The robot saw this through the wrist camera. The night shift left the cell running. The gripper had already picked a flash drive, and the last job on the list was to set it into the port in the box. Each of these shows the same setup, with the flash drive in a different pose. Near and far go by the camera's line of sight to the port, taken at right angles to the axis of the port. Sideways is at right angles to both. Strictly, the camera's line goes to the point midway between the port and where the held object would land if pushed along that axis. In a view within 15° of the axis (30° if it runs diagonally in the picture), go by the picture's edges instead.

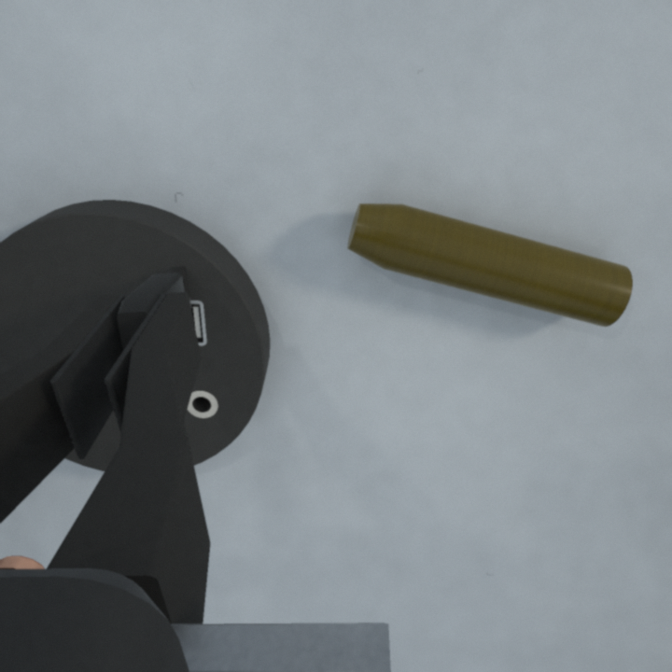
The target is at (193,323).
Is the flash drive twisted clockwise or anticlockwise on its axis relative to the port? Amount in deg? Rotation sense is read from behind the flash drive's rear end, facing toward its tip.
4 degrees anticlockwise
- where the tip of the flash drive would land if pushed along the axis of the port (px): (181,286)
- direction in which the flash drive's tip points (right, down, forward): [-0.03, -0.32, 0.95]

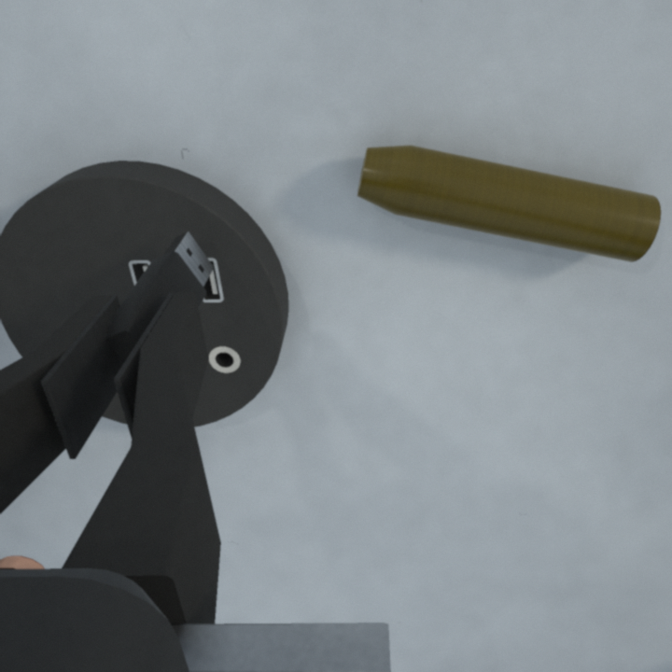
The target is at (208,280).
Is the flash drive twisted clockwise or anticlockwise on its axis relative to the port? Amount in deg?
23 degrees anticlockwise
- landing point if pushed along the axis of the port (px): (202,241)
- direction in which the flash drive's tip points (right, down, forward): [0.12, -0.61, 0.78]

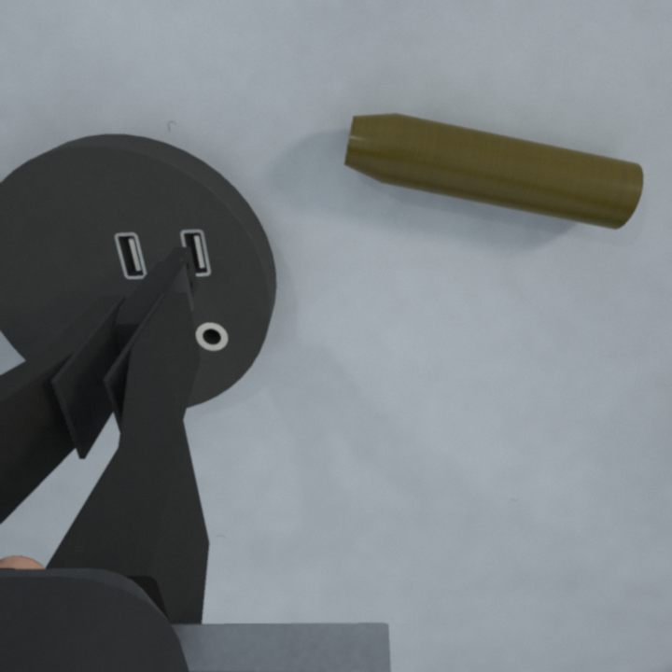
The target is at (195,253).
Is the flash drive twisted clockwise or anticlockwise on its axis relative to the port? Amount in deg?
0 degrees
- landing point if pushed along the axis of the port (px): (195,253)
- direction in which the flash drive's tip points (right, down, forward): [0.03, -0.50, 0.87]

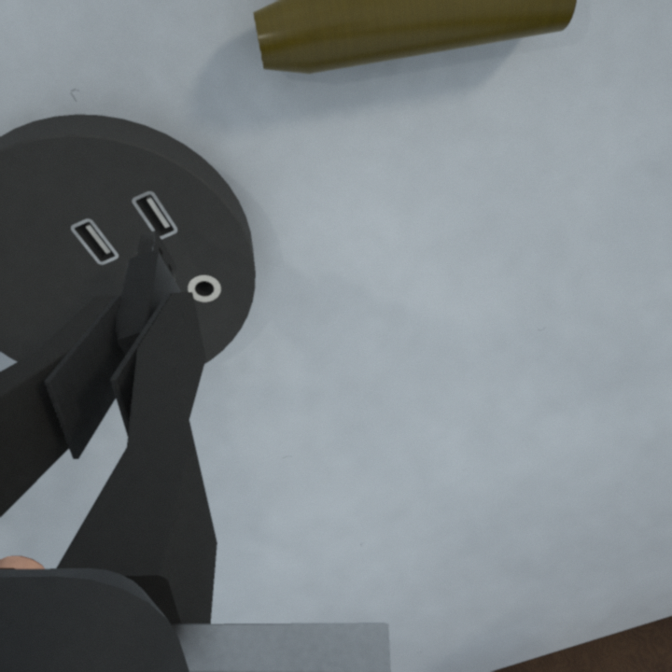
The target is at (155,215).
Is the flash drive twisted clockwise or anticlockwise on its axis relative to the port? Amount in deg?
5 degrees clockwise
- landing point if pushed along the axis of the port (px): (162,227)
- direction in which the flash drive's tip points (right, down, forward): [-0.16, -0.62, 0.77]
